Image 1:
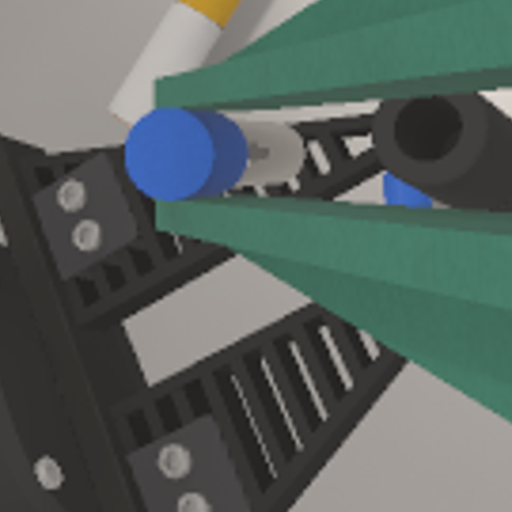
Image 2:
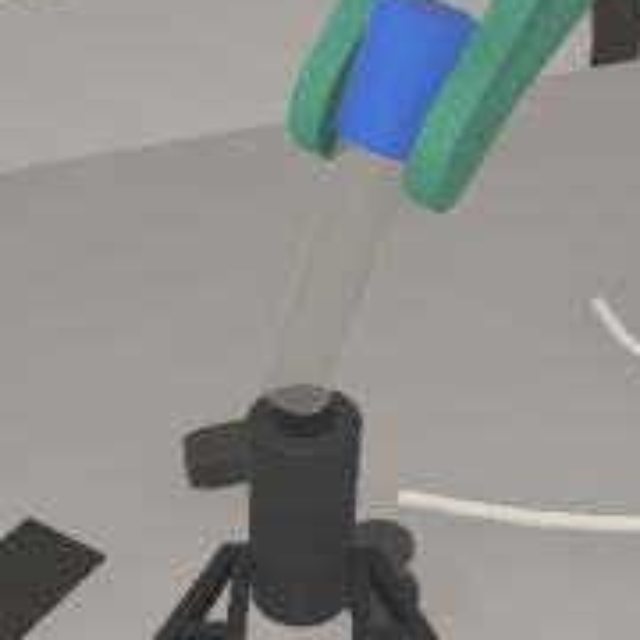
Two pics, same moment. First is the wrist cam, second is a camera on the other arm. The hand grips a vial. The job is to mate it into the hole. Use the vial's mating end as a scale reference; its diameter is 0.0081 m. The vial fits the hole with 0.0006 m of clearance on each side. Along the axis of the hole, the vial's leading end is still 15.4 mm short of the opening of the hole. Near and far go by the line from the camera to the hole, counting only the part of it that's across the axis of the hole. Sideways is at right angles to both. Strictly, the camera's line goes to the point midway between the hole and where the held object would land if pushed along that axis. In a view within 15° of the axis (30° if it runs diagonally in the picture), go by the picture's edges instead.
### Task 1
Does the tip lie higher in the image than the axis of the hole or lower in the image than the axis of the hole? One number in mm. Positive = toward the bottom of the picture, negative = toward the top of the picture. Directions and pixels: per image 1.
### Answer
12.9
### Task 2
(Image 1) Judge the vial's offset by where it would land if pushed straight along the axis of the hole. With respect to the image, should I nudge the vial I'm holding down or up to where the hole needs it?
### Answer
up
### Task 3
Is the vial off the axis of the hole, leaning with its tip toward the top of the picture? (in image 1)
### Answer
Yes
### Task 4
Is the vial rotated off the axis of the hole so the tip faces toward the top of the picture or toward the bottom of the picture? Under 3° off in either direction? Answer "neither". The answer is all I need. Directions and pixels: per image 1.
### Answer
Up
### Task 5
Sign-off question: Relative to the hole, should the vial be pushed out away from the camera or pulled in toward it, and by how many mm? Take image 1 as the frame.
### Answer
In toward the camera, 9.5 mm
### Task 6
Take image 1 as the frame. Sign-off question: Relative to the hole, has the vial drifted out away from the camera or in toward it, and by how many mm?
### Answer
Out away from the camera, 9.5 mm
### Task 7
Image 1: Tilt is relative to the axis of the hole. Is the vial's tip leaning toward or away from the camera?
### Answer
It's leaning away from the camera.
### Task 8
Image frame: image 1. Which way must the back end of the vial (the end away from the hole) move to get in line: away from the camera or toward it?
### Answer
Away from the camera
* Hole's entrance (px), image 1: [427, 128]
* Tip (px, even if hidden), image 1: [276, 153]
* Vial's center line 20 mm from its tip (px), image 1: [233, 153]
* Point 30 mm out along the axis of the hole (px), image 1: [344, 72]
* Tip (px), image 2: [292, 394]
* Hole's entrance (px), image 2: [304, 416]
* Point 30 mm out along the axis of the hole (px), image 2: [309, 218]
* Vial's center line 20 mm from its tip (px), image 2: [345, 242]
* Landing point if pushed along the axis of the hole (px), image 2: [290, 494]
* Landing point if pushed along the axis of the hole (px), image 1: [321, 175]
